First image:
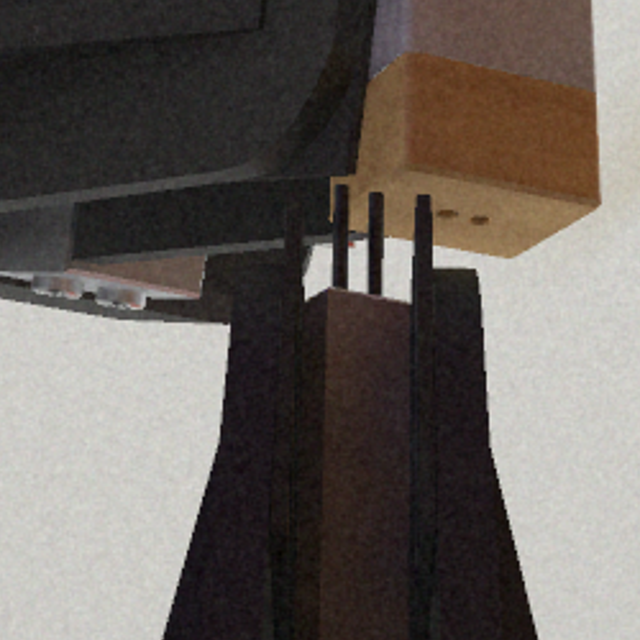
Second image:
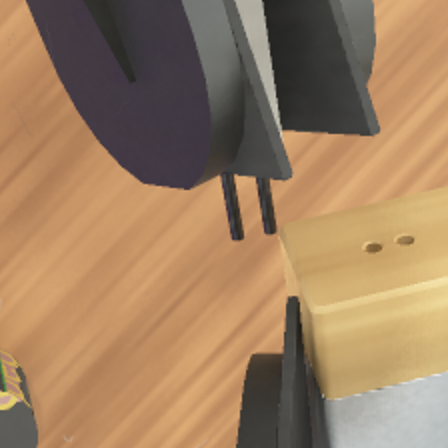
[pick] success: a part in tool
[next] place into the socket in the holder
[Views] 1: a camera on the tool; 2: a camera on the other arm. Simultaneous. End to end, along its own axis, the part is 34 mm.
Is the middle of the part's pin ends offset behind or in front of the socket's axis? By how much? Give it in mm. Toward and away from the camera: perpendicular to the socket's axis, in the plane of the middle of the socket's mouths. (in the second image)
behind, 2.0 mm
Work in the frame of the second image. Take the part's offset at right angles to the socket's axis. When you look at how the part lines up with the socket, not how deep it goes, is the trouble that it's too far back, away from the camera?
Yes
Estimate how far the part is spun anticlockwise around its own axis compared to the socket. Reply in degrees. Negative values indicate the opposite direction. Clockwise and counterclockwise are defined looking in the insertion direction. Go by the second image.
-4
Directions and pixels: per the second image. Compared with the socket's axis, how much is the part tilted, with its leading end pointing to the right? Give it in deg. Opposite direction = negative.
0
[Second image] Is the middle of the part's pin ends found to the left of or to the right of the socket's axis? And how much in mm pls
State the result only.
left, 10.1 mm
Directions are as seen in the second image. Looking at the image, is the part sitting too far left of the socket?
Yes
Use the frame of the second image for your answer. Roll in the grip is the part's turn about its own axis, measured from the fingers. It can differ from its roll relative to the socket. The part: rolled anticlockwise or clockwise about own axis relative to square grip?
clockwise
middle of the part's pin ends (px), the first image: [359, 190]
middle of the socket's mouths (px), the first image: [463, 217]
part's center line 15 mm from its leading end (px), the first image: [355, 420]
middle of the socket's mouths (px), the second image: [389, 242]
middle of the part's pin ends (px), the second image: [254, 234]
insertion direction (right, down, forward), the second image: [0.09, 0.84, 0.54]
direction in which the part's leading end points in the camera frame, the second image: [0.09, 0.84, 0.54]
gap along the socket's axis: 1.1 mm
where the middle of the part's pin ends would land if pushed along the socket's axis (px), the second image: [256, 246]
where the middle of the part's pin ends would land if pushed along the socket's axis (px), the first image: [359, 175]
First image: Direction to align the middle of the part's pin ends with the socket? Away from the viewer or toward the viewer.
away
